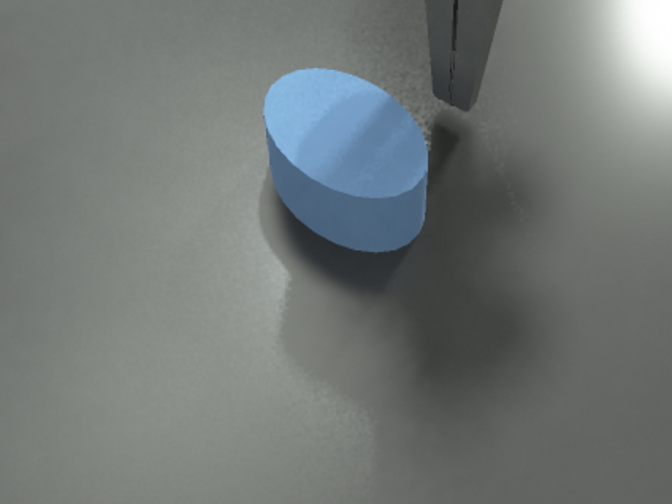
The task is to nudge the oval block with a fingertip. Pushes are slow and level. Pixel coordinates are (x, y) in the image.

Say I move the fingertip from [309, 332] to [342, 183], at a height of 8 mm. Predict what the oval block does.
It slides along with almost no turn.
